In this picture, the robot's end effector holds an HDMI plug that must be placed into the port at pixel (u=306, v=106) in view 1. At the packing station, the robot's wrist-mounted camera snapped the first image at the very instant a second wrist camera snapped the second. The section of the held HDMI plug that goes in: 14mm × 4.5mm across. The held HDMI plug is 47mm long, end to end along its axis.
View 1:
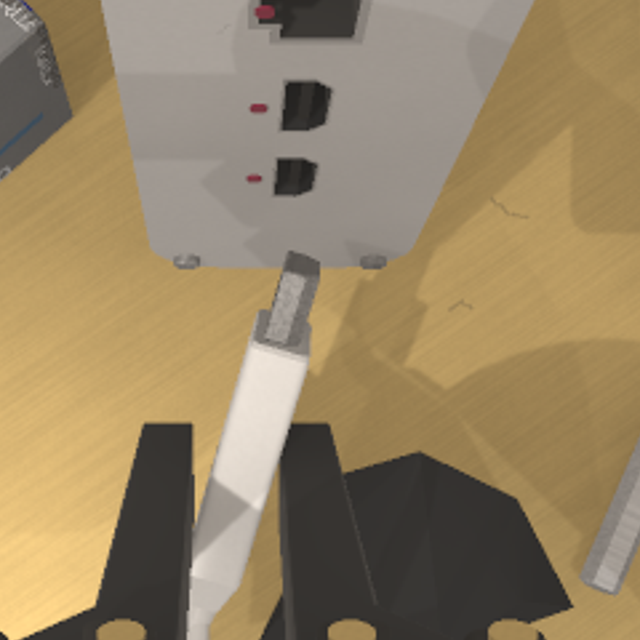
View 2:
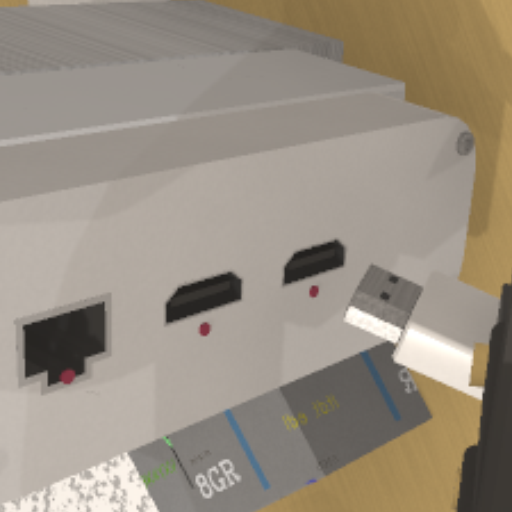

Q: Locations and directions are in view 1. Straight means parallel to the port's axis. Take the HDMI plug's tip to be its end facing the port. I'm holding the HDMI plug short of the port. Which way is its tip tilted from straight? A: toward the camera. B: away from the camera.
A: A

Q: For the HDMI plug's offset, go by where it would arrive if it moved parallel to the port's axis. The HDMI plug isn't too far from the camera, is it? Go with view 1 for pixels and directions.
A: Yes, it is.

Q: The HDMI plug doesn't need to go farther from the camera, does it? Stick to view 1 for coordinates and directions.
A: No, it doesn't.

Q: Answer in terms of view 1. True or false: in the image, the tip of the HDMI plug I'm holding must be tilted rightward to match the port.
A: False

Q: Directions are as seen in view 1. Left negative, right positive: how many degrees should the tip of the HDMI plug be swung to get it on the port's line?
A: -17°
